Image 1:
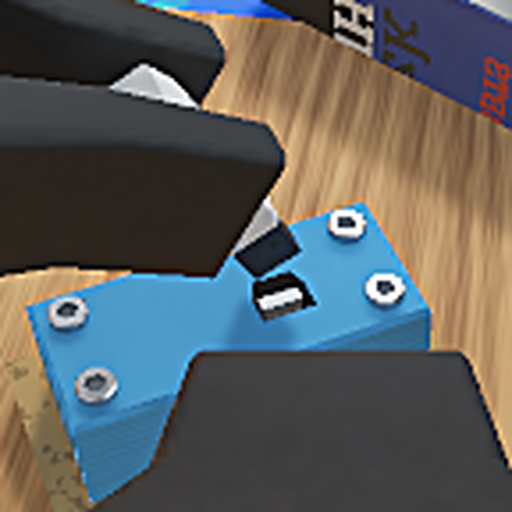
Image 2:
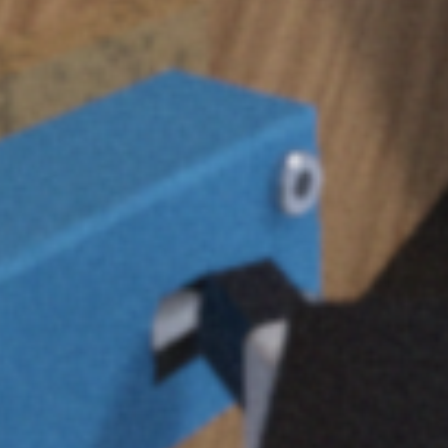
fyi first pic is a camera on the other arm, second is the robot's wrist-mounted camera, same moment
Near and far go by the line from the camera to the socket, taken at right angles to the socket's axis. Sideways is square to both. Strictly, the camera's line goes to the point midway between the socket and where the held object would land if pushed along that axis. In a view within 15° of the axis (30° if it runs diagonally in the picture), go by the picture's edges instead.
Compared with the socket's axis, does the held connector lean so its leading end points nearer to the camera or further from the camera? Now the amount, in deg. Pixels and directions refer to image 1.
14° further
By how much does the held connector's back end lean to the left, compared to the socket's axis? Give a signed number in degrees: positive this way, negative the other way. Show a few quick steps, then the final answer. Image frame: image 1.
Leading end at [270, 248]
10 mm back along its center line: [242, 219]
If it were straight, that would be at [267, 201]
The difference has a component of 26.2 px to the left
At about 6.96 px/mm, that's 26.2 / 6.96 = 3.8 mm
Its back end leans asin(3.8 / 10) = 22° that way, so its leading end points to the right
Final answer: 22
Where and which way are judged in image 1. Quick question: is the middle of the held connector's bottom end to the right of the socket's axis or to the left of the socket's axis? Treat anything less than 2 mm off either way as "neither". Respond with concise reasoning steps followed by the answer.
Leading end at [270, 248], socket at [280, 294]
Gap along the axis ≈ 6.1 mm
Pushed straight in, it lands at [272, 275]
Its miss has a component of 7.3 px to the left
Scale that way ≈ 6.54 px/mm
Offset = 7.3 / 6.54 = 1.1 mm
Final answer: neither
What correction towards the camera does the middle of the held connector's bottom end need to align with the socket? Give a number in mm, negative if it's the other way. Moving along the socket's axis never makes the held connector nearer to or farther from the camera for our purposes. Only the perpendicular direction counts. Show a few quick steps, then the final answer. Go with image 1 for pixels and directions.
Image 1: leading end at [270, 248], socket at [280, 294]
Image 2: leading end at [239, 300], socket at [186, 325]
Let g be the gap along the axis, d the offset away from image 1's camera, and s the offset to the right in image 1
s ≈ -1.1 mm
In image 1 it looks 7.0 mm out along the axis: 0.64 g + 0.76 d = 7.0
In image 2 it looks 3.4 mm out along the axis: 0.79 g - 0.2 d + 0.58 s = 3.4
Solving: g = 6.1 mm, d = 4.0 mm
Final answer: 4.0
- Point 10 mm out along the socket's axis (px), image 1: [278, 250]
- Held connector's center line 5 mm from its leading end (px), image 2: [264, 330]
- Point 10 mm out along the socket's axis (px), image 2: [274, 358]
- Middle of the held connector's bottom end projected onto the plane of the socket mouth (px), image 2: [185, 281]
